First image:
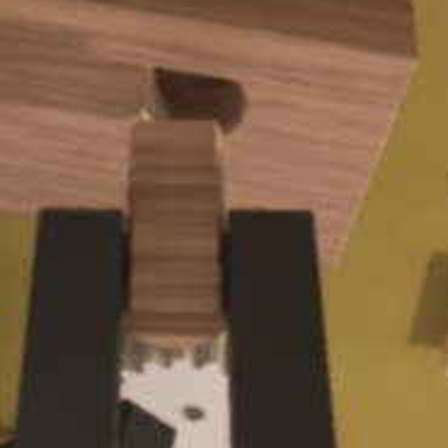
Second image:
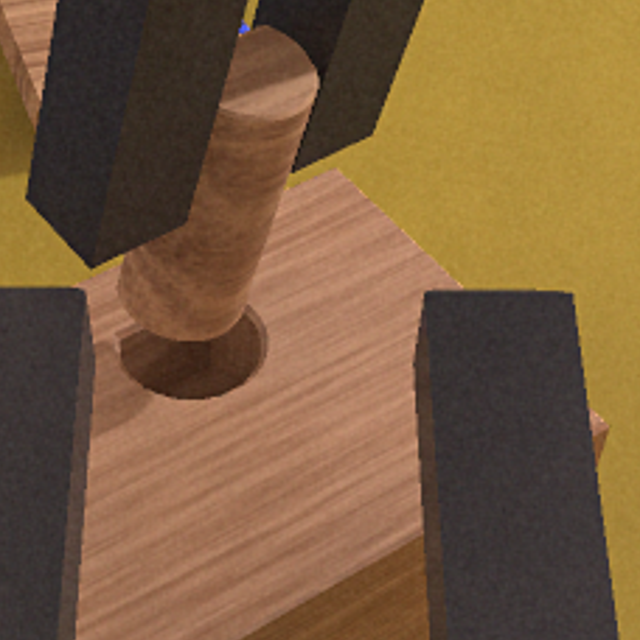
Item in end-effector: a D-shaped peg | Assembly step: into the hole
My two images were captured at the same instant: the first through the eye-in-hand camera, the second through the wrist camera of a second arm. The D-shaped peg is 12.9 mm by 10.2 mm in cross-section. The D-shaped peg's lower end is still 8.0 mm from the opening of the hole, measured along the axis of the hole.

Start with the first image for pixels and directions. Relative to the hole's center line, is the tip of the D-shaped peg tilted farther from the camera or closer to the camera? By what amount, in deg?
closer, 8°
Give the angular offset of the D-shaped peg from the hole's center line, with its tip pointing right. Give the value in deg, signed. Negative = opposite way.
-7
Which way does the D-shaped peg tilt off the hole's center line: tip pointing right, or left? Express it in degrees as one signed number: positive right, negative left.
-7
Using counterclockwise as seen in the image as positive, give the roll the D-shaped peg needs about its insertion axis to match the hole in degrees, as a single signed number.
-7
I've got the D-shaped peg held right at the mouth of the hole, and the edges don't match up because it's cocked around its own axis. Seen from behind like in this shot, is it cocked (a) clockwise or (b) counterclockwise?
b
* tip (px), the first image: [176, 136]
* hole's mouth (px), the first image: [191, 101]
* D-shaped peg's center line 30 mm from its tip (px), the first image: [174, 323]
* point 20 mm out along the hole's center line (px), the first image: [175, 197]
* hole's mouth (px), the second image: [190, 340]
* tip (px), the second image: [180, 292]
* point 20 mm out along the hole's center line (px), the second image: [192, 199]
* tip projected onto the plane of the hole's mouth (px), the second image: [180, 346]
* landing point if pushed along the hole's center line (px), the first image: [182, 100]
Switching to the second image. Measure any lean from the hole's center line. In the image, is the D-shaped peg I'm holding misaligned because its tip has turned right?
No
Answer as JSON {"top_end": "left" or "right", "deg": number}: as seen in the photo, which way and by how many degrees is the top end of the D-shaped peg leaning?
{"top_end": "right", "deg": 10}
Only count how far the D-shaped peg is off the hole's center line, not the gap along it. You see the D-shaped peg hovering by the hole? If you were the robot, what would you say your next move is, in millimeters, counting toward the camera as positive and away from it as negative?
-0.7 mm
